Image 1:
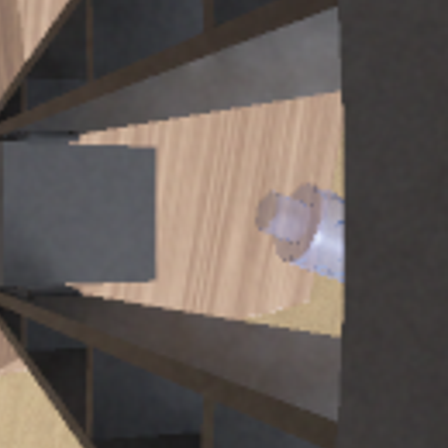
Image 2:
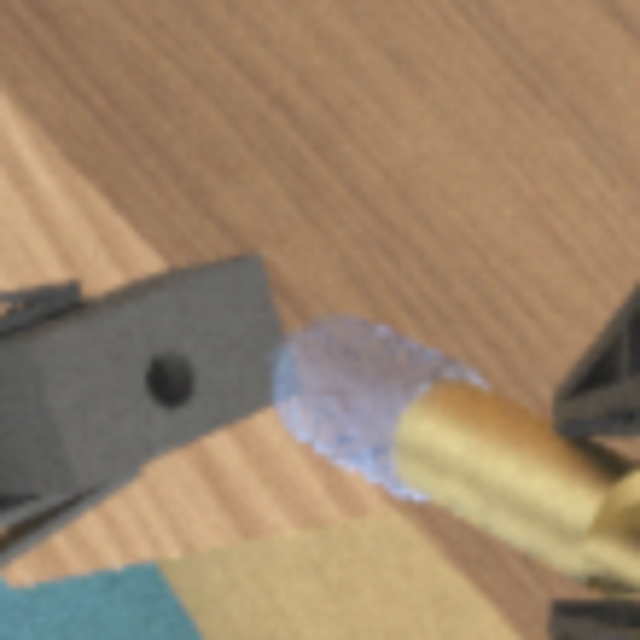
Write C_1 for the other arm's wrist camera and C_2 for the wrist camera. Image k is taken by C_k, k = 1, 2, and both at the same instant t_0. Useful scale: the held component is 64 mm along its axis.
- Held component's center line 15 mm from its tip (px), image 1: (336,237)
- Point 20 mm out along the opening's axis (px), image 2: (267,371)
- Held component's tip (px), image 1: (266,211)
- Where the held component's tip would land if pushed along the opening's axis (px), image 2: (144,376)

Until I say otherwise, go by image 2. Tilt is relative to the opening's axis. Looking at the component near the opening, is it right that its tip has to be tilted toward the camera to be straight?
Yes

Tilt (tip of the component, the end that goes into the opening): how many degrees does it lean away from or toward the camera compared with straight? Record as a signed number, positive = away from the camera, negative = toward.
4°
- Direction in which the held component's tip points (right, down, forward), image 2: [-0.57, -0.33, 0.75]

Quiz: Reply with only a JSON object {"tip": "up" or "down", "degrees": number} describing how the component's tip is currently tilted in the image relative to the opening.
{"tip": "up", "degrees": 19}

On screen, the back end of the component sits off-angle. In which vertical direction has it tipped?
Down
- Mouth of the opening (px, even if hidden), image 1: (98,222)
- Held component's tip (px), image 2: (297,361)
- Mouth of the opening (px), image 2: (171,380)
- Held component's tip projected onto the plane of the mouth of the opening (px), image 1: (109,210)
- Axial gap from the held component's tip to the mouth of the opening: 30.7 mm
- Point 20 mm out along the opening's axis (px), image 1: (203,221)

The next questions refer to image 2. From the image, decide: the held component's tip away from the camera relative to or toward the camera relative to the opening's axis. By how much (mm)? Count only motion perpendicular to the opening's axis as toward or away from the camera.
Toward, 3.7 mm

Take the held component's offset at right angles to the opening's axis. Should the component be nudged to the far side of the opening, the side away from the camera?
Yes
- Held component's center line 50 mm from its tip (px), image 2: (618,527)

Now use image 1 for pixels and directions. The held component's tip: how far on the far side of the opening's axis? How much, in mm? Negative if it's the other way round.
-3.4

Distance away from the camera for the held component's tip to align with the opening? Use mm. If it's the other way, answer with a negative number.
3.4
